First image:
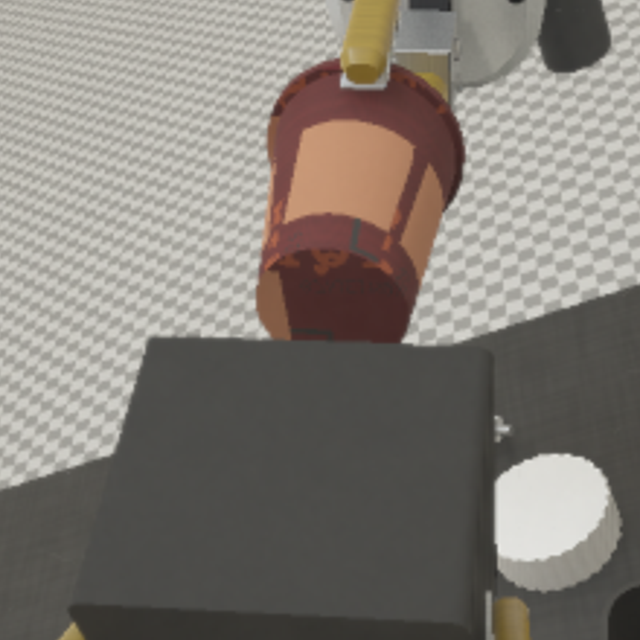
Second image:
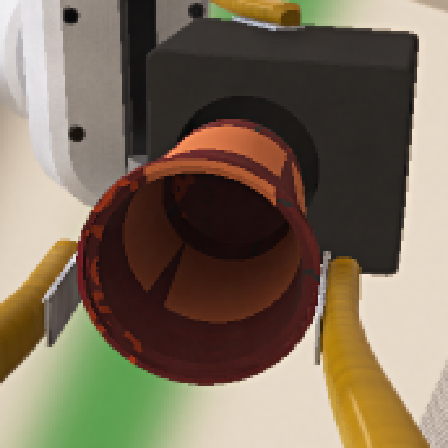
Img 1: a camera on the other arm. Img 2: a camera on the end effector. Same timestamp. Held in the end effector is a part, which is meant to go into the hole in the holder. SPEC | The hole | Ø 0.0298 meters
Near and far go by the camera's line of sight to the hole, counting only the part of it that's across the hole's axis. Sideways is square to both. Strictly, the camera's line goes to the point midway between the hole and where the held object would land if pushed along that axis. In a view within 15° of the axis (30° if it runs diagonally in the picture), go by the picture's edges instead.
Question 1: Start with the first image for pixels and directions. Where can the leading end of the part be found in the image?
(332, 311)
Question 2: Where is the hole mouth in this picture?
(342, 443)
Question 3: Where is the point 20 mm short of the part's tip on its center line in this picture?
(350, 229)
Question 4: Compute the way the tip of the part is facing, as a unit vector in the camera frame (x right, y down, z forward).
[-0.08, 0.81, -0.58]
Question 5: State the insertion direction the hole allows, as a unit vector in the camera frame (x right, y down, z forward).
[-0.08, 0.85, -0.53]
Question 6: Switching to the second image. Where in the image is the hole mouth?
(246, 167)
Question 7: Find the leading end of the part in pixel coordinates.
(235, 184)
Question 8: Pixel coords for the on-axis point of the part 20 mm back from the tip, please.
(219, 223)
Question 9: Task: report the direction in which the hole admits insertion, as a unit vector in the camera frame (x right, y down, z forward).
[0.11, -0.36, 0.93]
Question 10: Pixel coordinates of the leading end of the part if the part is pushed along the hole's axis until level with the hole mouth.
(261, 142)
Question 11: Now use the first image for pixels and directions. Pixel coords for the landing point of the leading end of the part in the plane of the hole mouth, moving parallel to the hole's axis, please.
(305, 454)
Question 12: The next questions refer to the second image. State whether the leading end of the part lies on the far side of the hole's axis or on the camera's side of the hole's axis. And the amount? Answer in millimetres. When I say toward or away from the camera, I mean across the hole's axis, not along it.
6 mm to the camera's side
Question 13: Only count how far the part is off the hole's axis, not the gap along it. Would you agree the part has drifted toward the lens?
Yes
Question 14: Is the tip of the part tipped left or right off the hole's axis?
left
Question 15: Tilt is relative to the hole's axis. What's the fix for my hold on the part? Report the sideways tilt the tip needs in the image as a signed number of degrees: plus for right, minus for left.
3°
